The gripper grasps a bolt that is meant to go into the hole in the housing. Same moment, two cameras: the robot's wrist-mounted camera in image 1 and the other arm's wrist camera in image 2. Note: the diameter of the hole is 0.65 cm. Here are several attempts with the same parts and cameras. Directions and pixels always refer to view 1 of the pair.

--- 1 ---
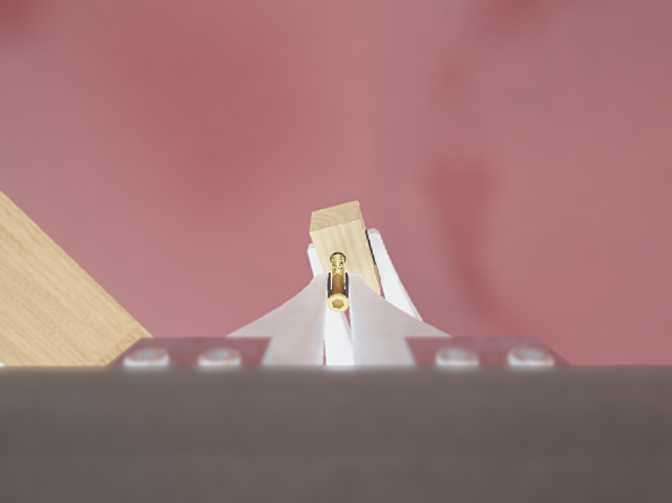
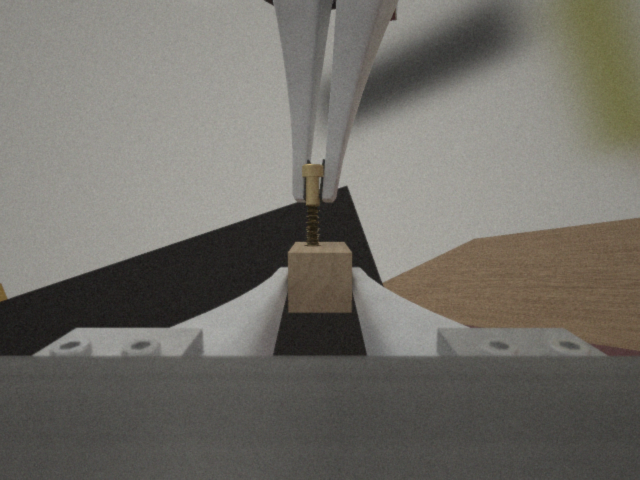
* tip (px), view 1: [337, 259]

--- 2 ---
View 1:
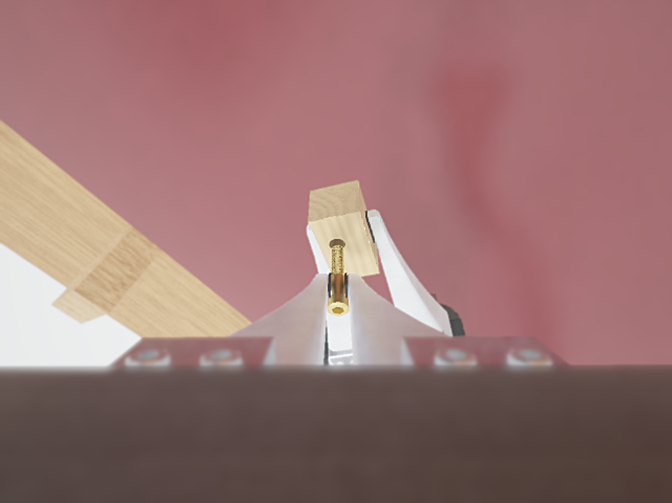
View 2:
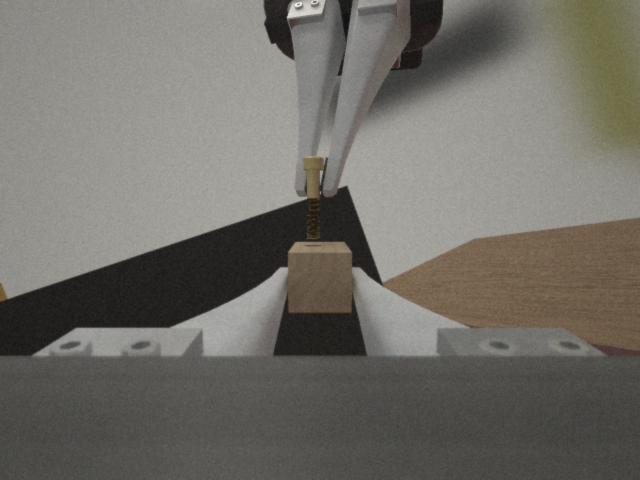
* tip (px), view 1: [337, 249]

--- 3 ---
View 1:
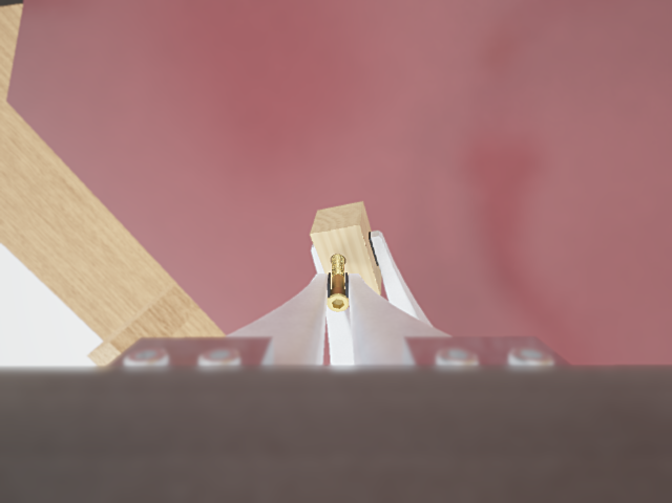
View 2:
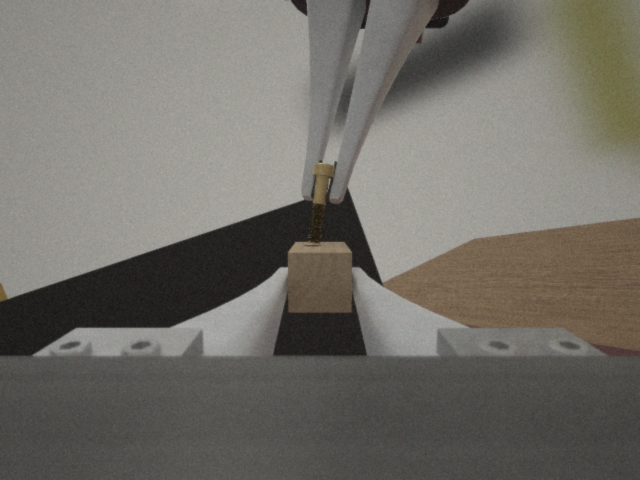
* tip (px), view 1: [337, 259]
